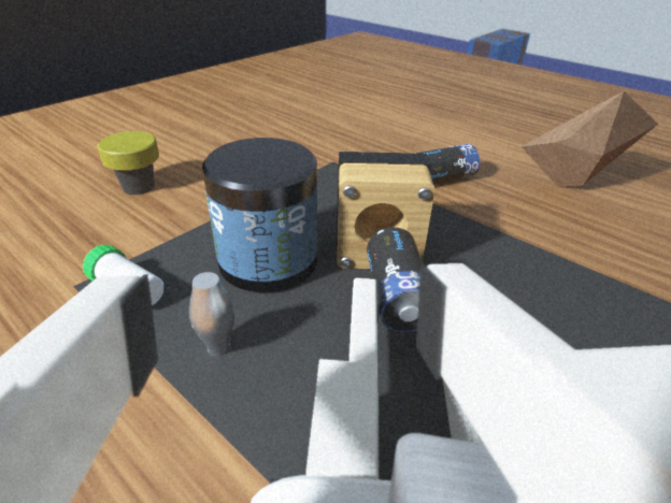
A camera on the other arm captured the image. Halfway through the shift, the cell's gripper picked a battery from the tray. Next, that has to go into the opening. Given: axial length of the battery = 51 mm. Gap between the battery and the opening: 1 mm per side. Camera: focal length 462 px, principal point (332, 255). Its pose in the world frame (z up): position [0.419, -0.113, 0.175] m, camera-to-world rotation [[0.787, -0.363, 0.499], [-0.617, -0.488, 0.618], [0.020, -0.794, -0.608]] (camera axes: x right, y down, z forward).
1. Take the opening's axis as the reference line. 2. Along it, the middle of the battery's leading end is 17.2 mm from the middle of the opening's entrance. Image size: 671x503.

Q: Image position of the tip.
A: (390, 247)

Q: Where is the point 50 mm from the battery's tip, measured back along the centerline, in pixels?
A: (409, 312)

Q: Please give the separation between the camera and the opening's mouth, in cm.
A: 26.1 cm

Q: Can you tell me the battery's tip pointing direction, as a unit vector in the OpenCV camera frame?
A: [-0.06, -0.60, 0.79]

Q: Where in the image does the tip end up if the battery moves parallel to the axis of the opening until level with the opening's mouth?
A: (388, 228)

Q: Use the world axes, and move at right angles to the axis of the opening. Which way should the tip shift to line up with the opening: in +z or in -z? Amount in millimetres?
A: +z, 2 mm

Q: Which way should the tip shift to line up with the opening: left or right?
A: left

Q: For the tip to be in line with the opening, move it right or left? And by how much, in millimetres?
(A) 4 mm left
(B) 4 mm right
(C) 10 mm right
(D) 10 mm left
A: A

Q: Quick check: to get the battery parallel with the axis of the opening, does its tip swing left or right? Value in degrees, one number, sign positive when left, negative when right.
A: -5

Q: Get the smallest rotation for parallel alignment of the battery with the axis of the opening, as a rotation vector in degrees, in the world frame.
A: [0, 0, -5]

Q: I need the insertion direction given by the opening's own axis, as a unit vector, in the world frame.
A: [0.63, 0.78, 0.00]

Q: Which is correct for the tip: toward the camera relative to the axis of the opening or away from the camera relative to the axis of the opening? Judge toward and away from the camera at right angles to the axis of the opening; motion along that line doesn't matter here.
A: away
